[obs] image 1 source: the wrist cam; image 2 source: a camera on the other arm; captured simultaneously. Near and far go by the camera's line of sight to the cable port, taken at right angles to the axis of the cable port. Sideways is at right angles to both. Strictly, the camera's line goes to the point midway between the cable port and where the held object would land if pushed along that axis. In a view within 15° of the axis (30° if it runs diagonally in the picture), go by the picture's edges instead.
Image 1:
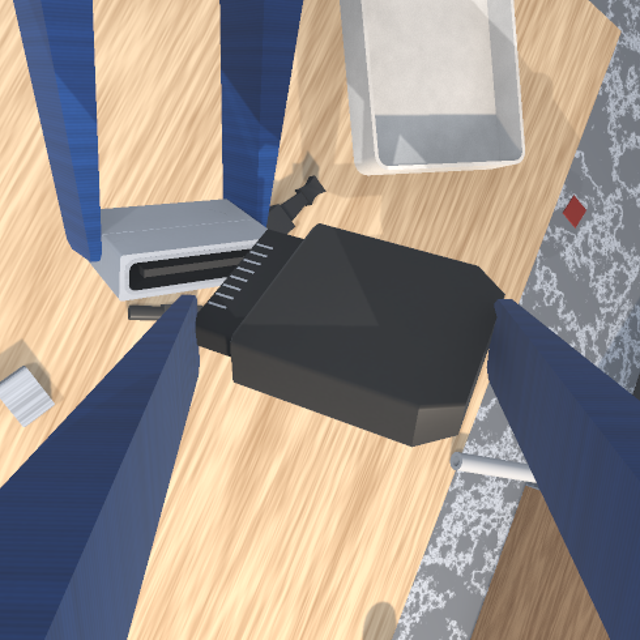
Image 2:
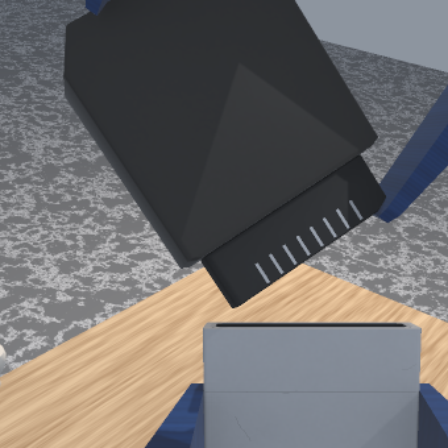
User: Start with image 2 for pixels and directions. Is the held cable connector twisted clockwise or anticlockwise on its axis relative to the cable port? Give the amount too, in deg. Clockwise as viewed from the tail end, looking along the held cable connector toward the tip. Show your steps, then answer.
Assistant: Across its tip, its midline runs from (234, 308) to (385, 205)
Matched to the cable port, that would run from (232, 308) to (394, 201)
So it's rolled about 17° anticlockwise
=> anticlockwise, 17°
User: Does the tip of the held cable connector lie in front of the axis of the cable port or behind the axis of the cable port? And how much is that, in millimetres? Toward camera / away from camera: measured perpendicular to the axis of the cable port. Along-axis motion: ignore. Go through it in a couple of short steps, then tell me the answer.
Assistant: Image 2: tip at (312, 255), cable port at (310, 325)
Image 1: tip at (232, 282), cable port at (204, 267)
Let g be the gap along the axis, d the offset away from image 2's camera, and s the offset to the right in image 2
s ≈ 0.2 mm
In image 2 it looks 11.3 mm out along the axis: 0.99 g + 0.11 d = 11.3
In image 1 it looks -1.6 mm across the axis (down is positive): 0.76 d + 0.65 s = -1.6
Solving: g = 11.7 mm, d = -2.3 mm
=> in front, 2.3 mm
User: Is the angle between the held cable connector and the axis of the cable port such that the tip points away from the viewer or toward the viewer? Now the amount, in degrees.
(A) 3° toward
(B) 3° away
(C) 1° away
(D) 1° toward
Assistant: B
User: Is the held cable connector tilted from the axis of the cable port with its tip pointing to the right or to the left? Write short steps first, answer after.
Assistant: Tip at (312, 255)
30 mm back along its center line: (208, 93)
If it were straight, that would be at (314, 61)
The difference has a component of 105.0 px to the left
At about 6.39 px/mm, that's 105.0 / 6.39 = 16.4 mm
Its tail end leans asin(16.4 / 30) = 33° that way, so its tip points to the right
=> right
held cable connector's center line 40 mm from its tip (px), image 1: (439, 346)
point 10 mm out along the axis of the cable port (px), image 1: (227, 289)
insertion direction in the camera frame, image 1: [-0.53, -0.43, 0.73]
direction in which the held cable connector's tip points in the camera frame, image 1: [-0.91, -0.28, 0.32]
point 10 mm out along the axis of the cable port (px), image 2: (311, 265)
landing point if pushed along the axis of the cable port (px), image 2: (311, 326)
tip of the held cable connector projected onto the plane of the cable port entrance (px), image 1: (204, 257)
